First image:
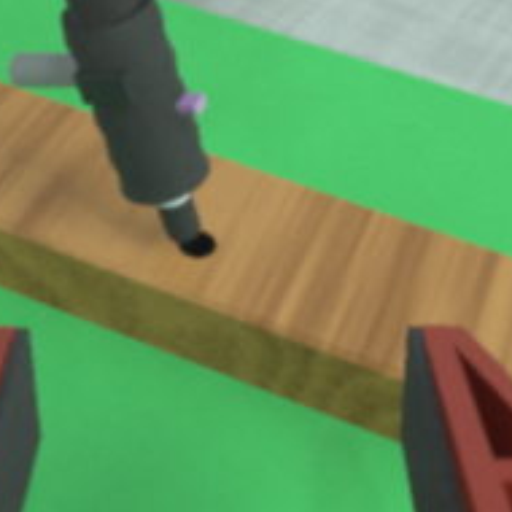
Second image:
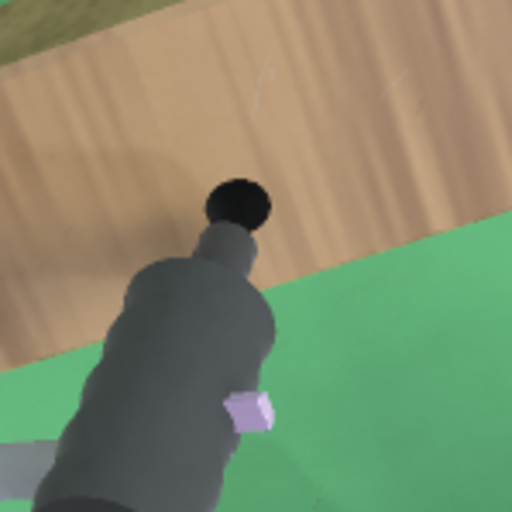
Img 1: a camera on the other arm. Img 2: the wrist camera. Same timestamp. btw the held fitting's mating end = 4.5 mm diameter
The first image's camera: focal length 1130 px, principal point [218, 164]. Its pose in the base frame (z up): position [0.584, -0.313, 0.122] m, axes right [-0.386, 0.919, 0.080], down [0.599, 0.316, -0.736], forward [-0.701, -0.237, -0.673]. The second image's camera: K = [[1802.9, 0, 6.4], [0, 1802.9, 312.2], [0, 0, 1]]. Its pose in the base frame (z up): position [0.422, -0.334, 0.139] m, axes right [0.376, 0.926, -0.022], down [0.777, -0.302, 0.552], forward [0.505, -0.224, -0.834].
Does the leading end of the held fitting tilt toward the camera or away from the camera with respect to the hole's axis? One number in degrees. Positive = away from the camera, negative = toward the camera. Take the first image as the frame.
-6

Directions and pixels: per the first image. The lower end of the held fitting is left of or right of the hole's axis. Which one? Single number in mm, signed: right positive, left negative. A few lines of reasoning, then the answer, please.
Leading end at [184, 230], hole at [196, 243]
Gap along the axis ≈ 2.8 mm
Pushed straight in, it lands at [183, 246]
Its miss has a component of 13.6 px left
Scale that way ≈ 7.99 px/mm
Offset = 13.6 / 7.99 = 1.7 mm
So: -1.7

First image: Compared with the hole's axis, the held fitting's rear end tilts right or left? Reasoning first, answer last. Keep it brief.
Leading end at [184, 230]
30 mm back along its center line: [111, 21]
If it were straight, that would be at [201, 32]
The difference has a component of 91.7 px left
At about 9.37 px/mm, that's 91.7 / 9.37 = 9.8 mm
Its rear end leans asin(9.8 / 30) = 19° that way, so its leading end points right
So: left

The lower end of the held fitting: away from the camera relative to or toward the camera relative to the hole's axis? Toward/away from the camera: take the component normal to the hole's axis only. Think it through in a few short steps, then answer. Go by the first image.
The first image: leading end at [184, 230], hole at [196, 243]
The second image: leading end at [228, 244], hole at [238, 207]
Let g be the gap along the axis, d the offset away from the first image's camera, and s the offset to the right in the first image
s ≈ -1.7 mm
In the first image it looks 1.4 mm out along the axis: 0.69 g + 0.72 d + 0.01 s = 1.4
In the second image it looks 2.6 mm out along the axis: 0.51 g - 0.75 d - 0.43 s = 2.6
Solving: g = 2.7 mm, d = -0.6 mm
So: toward

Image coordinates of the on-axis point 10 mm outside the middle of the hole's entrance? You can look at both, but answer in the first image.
[202, 186]

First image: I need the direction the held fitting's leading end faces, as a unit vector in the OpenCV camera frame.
[0.25, 0.79, 0.56]

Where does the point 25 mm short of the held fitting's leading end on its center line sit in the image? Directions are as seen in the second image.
[135, 477]

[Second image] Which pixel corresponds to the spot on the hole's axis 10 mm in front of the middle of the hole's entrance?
[249, 278]

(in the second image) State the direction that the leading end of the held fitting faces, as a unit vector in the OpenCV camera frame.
[0.33, -0.64, 0.70]

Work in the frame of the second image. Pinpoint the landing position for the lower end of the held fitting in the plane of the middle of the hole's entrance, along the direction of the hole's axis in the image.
[225, 225]
